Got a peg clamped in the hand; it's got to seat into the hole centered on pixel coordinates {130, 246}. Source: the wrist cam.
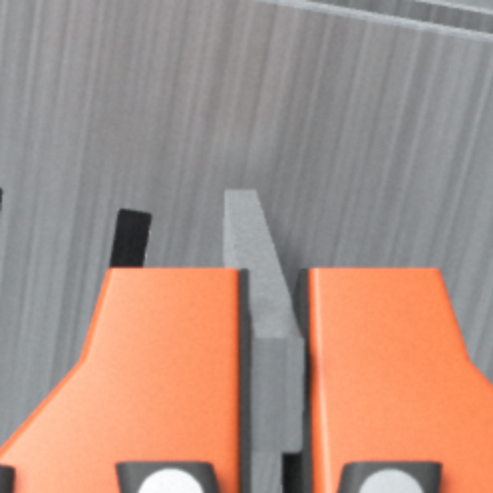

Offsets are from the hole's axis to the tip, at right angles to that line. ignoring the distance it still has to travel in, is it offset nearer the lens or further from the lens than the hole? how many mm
nearer the lens, 5.5 mm

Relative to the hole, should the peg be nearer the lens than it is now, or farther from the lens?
Farther

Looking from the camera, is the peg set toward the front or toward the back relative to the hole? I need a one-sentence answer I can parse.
It is set toward the front.

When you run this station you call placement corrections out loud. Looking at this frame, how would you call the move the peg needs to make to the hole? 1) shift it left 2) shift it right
1

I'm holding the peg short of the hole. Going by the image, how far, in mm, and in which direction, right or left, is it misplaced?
12.7 mm, right

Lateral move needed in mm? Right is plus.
-12.7 mm

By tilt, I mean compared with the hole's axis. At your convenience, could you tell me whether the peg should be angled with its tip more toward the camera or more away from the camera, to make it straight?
Toward

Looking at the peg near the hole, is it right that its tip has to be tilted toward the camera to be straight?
Yes

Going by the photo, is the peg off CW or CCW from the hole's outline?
It's off 9.9° CCW.
